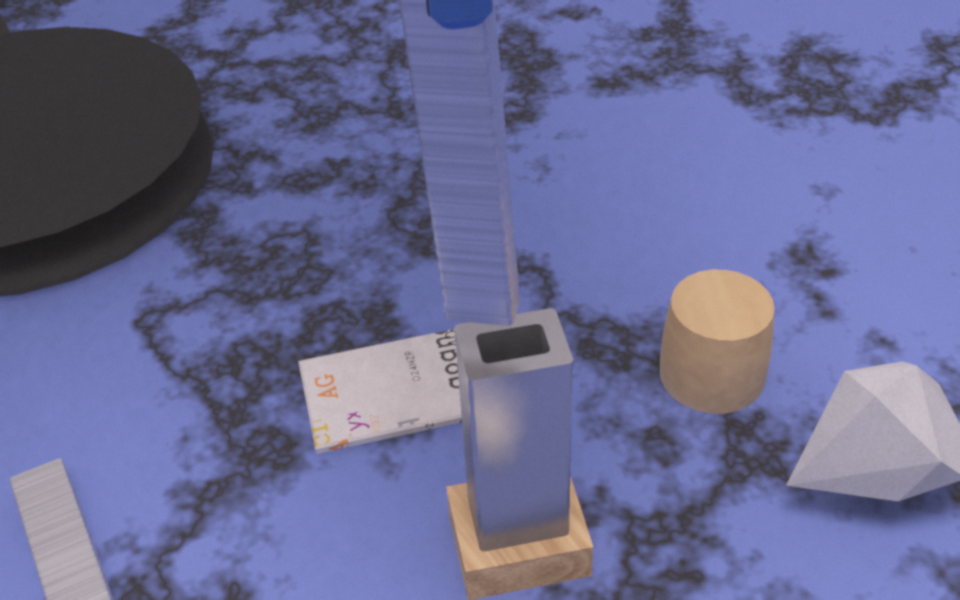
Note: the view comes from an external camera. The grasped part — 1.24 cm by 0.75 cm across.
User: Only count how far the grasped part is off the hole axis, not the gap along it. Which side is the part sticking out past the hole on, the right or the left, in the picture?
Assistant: left
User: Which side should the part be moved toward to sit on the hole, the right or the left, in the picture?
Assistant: right
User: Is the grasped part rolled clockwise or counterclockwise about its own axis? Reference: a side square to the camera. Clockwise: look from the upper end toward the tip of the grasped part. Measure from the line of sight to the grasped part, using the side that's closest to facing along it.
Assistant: clockwise
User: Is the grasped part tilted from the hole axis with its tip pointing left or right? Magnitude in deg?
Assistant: right, 3°
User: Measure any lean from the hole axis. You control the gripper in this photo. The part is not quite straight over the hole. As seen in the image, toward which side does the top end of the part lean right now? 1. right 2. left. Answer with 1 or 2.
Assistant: 2
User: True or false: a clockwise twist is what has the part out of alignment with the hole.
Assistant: True
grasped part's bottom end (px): (482, 308)
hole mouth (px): (512, 343)
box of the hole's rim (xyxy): [474, 322, 551, 364]
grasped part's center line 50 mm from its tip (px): (455, 68)
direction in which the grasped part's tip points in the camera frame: [0.08, 0.72, 0.69]
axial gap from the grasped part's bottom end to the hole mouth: 9.1 mm
